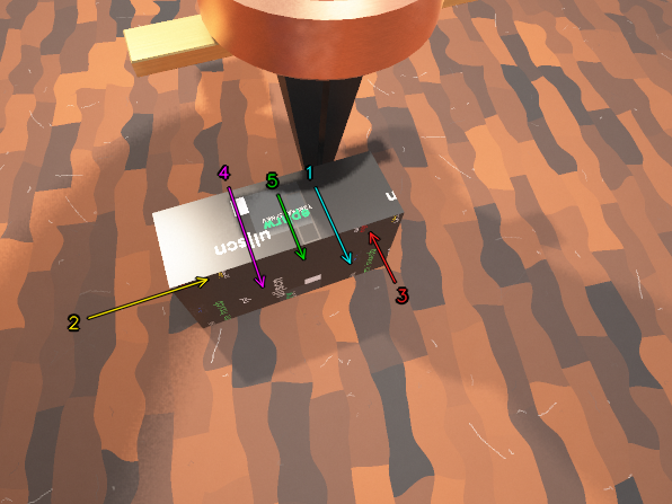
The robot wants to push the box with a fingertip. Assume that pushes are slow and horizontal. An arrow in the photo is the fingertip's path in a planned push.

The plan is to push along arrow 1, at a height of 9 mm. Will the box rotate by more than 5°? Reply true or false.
true

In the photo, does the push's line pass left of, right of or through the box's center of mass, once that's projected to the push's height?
Right of it

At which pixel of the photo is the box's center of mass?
(283, 243)

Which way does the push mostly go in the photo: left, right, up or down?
down
